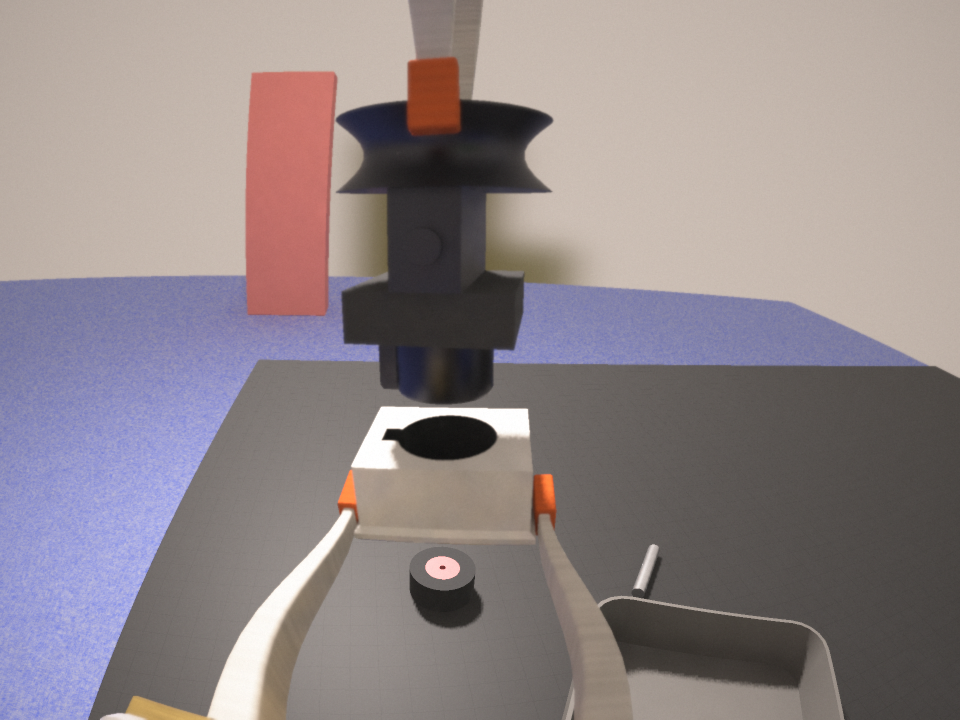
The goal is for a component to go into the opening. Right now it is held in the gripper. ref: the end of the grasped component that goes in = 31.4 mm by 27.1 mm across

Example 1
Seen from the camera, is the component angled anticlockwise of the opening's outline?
No

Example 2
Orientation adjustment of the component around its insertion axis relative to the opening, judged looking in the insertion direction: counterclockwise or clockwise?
counterclockwise

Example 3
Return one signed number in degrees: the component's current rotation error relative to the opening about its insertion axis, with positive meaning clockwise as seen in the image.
5

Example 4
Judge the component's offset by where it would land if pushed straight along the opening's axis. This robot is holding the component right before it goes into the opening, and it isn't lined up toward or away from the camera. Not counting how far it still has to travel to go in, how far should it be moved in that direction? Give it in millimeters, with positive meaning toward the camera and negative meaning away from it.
+5 mm

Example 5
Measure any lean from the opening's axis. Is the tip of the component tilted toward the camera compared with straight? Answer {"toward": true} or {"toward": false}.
{"toward": true}

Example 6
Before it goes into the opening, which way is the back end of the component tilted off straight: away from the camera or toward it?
The back end is tilted 3° away from the camera.
